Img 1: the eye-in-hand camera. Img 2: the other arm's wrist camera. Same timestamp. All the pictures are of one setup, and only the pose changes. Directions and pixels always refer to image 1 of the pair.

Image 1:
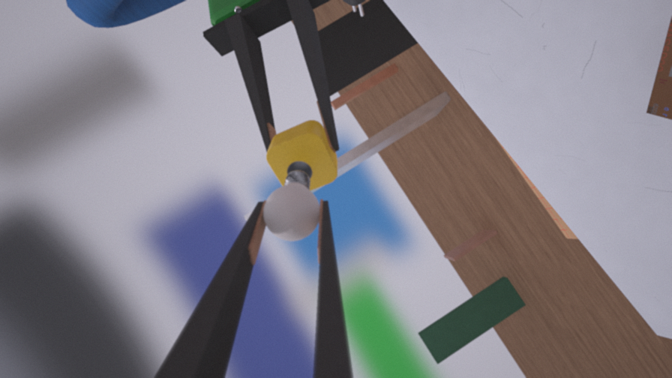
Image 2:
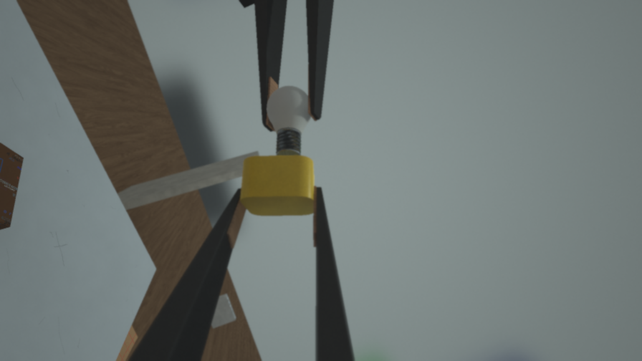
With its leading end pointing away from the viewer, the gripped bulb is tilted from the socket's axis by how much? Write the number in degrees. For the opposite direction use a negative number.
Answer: 0
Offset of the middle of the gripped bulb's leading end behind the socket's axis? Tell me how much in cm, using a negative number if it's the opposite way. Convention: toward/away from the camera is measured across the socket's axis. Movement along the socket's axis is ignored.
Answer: 0.00
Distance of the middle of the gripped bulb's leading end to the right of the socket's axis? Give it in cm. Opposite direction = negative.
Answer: 0.00
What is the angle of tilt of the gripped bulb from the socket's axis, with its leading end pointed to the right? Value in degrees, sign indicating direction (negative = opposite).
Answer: 0
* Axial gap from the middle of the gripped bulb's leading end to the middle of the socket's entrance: 0.80 cm

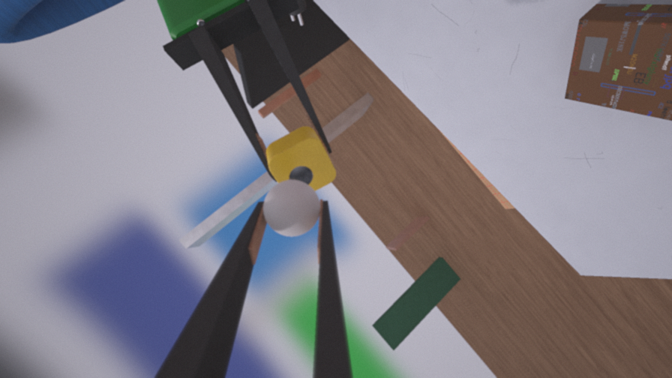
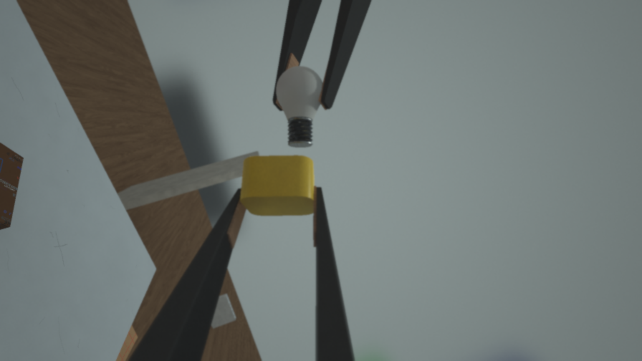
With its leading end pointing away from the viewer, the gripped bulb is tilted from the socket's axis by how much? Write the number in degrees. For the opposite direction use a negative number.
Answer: 16
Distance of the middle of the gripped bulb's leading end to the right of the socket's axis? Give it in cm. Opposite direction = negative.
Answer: -0.61
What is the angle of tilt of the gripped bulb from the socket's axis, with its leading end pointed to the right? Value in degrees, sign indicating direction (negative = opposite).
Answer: 4
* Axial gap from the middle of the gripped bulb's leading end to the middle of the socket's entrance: 1.23 cm
